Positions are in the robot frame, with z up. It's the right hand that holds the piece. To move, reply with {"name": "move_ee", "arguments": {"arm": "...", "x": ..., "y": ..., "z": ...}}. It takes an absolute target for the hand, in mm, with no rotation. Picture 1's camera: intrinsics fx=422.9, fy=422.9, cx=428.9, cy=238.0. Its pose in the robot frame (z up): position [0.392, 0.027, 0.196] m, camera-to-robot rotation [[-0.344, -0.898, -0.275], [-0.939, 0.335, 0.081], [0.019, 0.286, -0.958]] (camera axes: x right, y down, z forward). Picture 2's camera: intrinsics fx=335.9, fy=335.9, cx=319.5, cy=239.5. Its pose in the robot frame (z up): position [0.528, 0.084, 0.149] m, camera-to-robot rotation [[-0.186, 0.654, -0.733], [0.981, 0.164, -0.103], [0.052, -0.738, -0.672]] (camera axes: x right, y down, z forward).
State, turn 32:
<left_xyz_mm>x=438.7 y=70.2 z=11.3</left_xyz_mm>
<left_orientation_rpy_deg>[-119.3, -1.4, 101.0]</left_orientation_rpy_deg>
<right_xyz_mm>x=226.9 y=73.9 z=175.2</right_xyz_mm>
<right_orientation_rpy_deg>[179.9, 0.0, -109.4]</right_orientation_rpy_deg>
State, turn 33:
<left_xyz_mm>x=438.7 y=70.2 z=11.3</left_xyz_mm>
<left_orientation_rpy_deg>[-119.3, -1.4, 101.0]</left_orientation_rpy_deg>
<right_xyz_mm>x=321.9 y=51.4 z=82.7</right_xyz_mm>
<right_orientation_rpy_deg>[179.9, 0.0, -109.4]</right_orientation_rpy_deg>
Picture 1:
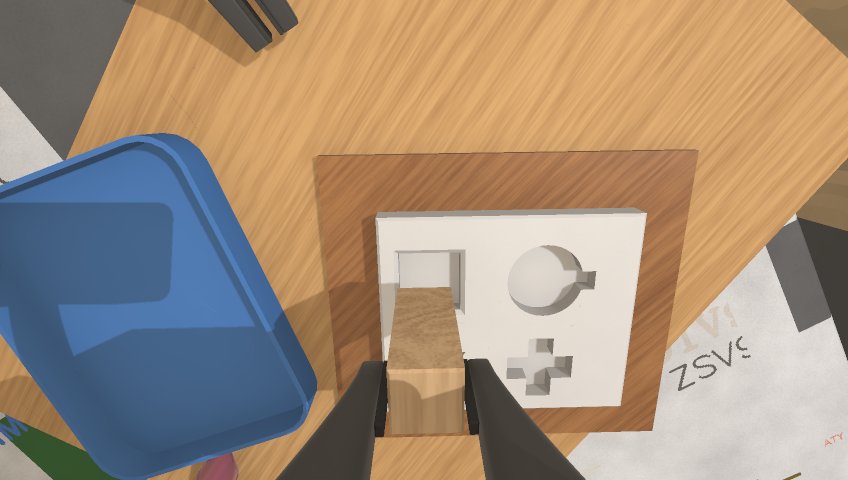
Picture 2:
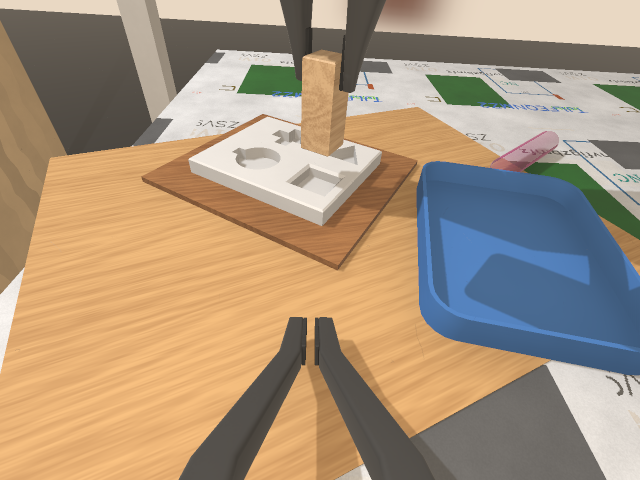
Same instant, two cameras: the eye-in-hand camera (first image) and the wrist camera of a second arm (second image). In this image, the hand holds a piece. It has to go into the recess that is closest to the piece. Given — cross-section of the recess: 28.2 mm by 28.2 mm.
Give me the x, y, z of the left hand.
x=438.7 y=70.2 z=11.3
